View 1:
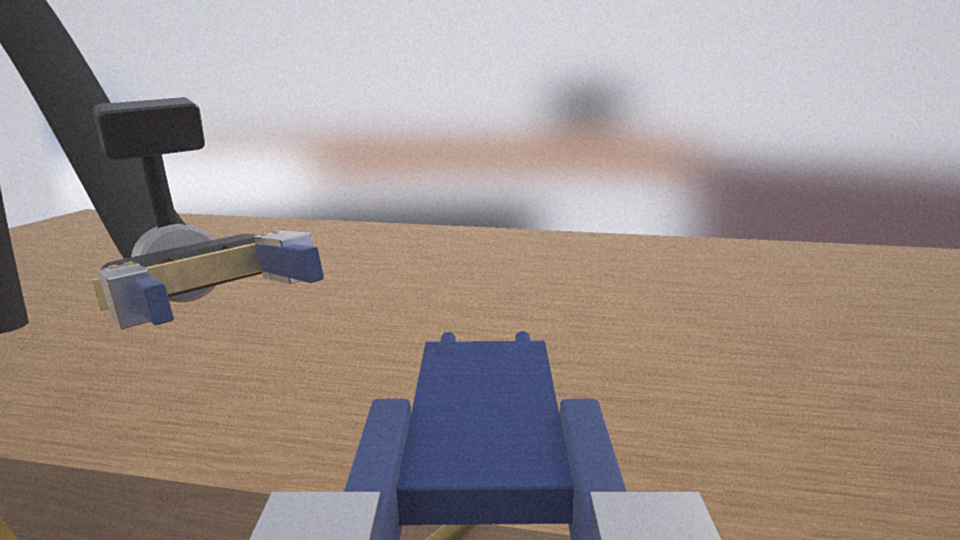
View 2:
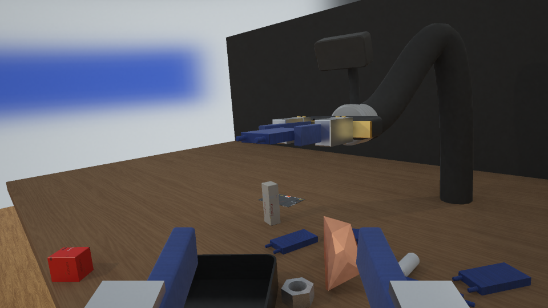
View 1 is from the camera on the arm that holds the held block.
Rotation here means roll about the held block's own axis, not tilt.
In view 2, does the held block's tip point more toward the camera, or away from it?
Toward
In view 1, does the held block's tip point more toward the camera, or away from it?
Away
